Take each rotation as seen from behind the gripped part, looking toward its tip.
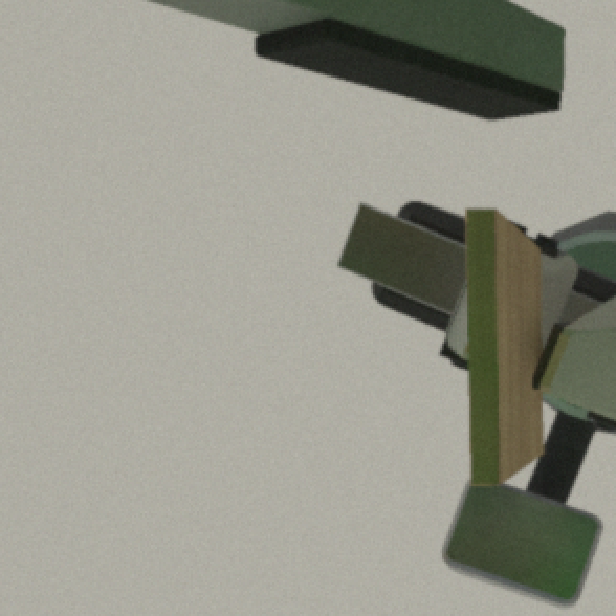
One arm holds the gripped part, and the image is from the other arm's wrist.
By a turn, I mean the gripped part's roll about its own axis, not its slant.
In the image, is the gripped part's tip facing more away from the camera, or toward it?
toward
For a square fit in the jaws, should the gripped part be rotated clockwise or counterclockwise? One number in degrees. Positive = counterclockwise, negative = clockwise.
23
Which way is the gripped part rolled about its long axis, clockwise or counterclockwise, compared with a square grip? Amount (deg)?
clockwise, 23 degrees
